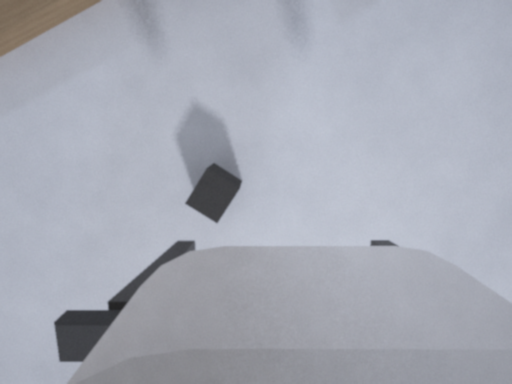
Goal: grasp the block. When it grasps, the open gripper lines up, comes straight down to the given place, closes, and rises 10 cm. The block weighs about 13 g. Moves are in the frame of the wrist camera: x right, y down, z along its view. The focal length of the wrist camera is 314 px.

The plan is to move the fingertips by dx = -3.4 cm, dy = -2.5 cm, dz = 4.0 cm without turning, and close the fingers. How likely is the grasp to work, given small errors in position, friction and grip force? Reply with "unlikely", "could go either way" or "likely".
could go either way

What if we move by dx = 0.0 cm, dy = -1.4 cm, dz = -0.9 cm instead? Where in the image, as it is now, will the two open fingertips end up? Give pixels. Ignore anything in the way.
(191, 215) and (378, 214)

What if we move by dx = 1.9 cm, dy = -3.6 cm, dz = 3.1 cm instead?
(242, 166) and (384, 165)

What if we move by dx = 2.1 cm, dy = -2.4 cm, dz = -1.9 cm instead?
(242, 190) and (446, 189)
